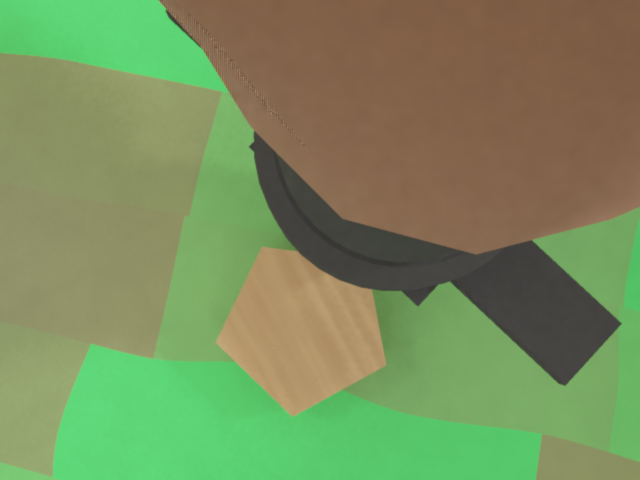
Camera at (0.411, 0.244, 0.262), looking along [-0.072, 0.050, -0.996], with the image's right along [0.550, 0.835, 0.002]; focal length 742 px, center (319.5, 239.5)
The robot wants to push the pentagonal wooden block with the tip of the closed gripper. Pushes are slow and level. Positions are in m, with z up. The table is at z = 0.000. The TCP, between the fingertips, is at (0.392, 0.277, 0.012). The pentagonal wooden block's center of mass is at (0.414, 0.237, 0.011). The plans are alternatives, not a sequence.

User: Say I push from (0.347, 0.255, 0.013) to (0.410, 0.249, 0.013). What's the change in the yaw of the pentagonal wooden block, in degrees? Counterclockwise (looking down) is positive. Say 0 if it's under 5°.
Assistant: -25

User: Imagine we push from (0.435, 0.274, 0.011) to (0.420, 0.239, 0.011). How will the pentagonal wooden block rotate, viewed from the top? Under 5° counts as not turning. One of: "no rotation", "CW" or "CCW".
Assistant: CW

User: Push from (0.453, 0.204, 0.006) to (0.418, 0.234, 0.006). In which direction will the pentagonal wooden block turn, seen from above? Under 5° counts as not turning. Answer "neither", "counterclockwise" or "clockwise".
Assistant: neither

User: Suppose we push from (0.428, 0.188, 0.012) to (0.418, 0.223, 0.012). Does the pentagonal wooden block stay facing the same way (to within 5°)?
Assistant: Yes

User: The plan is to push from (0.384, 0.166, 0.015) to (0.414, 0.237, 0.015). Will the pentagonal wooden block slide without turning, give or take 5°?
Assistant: Yes

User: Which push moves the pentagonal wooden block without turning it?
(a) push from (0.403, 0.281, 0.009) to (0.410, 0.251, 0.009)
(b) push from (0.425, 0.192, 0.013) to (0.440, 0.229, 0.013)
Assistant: (a)

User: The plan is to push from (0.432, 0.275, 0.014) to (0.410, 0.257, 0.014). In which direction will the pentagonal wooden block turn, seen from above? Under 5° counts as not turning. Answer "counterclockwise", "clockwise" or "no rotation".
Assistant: counterclockwise

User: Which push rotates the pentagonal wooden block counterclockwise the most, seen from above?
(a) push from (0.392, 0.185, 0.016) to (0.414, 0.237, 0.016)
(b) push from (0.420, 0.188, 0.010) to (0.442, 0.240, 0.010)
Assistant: (b)
